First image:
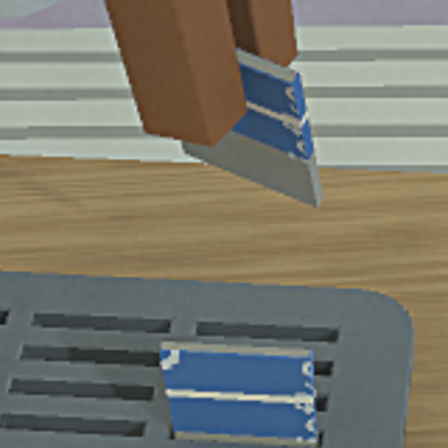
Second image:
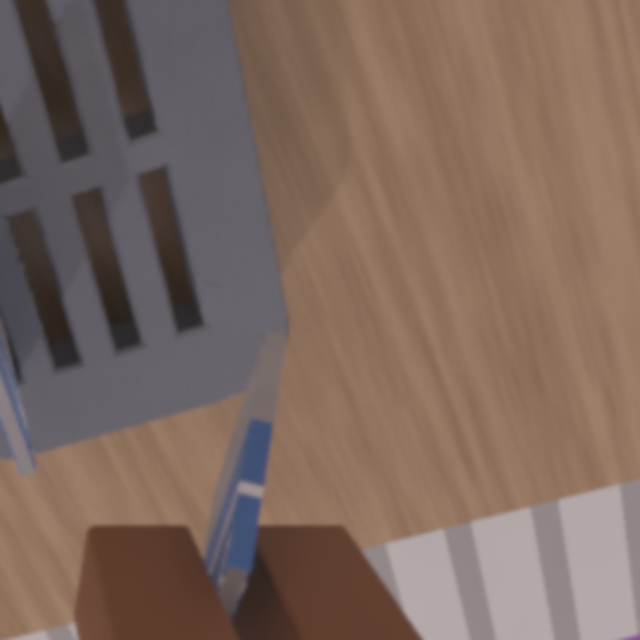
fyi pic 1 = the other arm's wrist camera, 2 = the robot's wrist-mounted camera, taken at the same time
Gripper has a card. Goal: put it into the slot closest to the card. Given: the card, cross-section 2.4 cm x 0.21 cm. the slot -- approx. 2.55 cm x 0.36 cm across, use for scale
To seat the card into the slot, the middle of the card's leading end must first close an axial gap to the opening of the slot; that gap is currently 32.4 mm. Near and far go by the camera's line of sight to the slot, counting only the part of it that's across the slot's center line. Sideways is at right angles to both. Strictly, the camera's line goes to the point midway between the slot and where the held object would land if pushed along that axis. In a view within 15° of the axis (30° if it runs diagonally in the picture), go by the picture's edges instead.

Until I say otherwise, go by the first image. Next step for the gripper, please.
Swing the card's tail end 6° right and 21° farther from the camera, pivoting on its leading end. Roll it 22° counterclockwise, as seen from its tail end. Then slide it straight in.

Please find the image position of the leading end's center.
(253, 176)

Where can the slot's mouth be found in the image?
(266, 330)

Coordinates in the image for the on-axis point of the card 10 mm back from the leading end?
(243, 140)

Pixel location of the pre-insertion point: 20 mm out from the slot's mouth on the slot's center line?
(257, 240)

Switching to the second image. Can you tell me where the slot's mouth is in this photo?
(173, 254)

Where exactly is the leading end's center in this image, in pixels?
(249, 414)

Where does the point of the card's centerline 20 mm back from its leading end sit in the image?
(225, 552)

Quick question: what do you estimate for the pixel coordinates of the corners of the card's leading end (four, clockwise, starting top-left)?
(265, 329), (287, 333), (234, 491), (215, 486)

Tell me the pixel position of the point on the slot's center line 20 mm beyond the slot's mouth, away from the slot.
(214, 346)

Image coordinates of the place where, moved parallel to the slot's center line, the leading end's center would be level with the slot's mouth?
(177, 255)

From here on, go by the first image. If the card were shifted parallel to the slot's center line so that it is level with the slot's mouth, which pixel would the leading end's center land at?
(268, 328)

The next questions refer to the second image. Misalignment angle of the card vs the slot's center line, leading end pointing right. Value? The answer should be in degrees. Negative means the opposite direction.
21

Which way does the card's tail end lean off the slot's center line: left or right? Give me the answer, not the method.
left

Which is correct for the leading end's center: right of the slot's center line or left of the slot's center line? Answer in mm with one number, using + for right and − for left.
0.4
